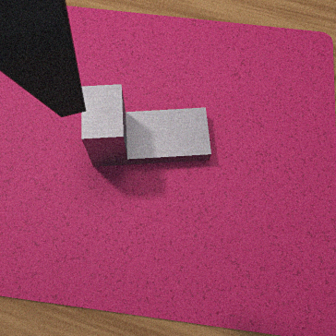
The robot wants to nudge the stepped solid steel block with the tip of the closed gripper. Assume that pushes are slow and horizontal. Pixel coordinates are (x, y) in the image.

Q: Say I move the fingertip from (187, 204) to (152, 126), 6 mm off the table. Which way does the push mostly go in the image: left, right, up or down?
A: up

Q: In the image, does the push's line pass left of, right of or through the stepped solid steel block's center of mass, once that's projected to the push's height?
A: Right of it

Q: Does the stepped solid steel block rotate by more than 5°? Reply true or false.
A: true
